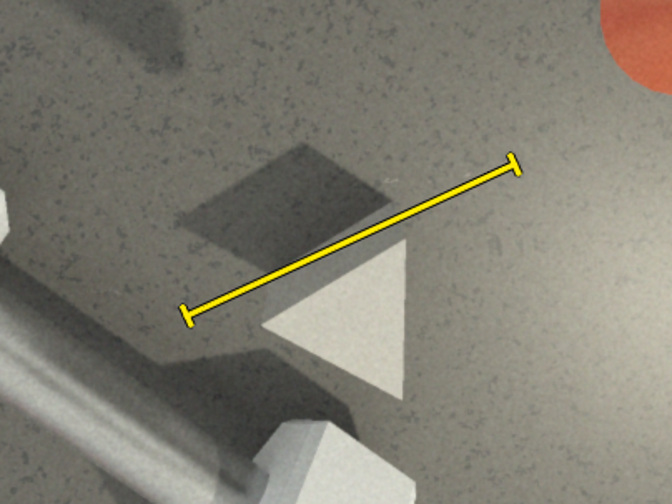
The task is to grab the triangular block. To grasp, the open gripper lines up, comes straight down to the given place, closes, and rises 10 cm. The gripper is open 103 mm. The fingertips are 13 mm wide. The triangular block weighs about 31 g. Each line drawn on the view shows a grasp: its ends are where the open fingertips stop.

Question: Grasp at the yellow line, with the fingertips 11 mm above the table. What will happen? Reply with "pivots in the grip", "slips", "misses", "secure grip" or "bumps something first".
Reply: secure grip
